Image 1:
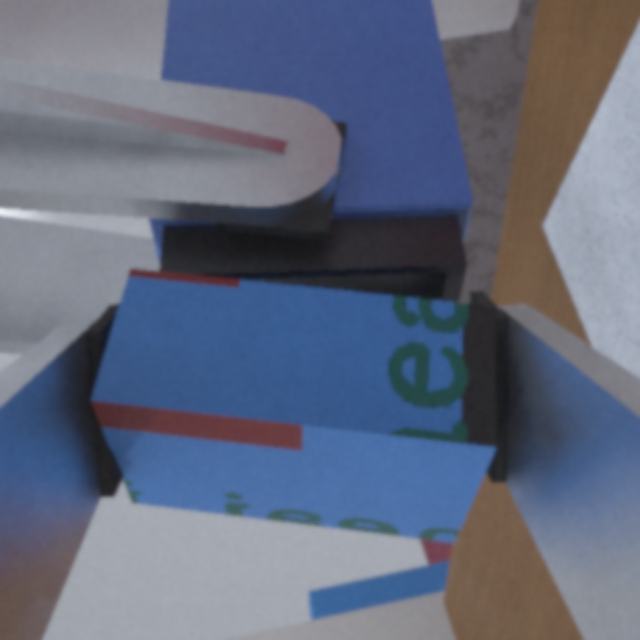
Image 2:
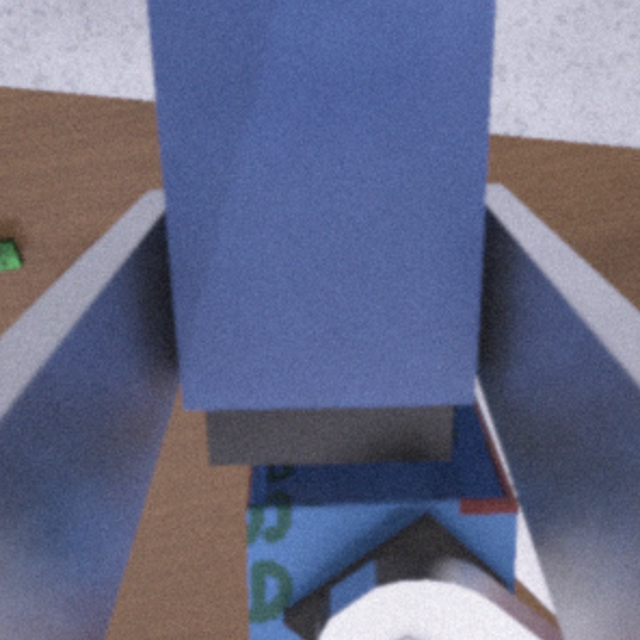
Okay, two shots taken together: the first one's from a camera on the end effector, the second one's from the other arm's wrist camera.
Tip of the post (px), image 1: [313, 325]
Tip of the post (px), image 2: [328, 354]
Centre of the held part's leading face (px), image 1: [308, 350]
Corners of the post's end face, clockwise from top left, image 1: [158, 275], [467, 264], [444, 368], [183, 377]
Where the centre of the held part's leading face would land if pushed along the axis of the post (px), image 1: [306, 305]
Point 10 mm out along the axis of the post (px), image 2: [329, 409]
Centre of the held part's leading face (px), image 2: [367, 404]

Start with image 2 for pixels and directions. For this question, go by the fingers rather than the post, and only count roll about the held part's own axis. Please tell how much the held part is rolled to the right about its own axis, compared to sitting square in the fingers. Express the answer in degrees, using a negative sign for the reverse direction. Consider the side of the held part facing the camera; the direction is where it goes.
+1

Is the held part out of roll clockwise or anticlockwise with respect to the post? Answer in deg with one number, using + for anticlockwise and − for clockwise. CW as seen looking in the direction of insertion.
-1
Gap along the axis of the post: 8 mm
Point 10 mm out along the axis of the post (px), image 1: [316, 379]

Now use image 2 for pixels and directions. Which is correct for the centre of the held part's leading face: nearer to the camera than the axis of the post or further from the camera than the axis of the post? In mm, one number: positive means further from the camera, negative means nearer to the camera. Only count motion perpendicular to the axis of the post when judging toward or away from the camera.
-1

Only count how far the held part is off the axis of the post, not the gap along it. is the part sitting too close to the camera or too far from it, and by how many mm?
too close to the camera, 1 mm

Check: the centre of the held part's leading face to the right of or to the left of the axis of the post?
Right

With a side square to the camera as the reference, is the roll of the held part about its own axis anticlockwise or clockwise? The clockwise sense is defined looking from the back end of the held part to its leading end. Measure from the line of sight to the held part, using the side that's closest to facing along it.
Clockwise

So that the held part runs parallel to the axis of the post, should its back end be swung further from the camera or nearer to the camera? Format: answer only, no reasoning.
Further

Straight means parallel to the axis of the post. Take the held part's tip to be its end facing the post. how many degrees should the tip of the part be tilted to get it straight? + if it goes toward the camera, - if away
+9°
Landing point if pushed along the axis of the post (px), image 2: [368, 358]
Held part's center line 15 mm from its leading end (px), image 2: [367, 492]

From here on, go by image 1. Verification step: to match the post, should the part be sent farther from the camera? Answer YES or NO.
YES
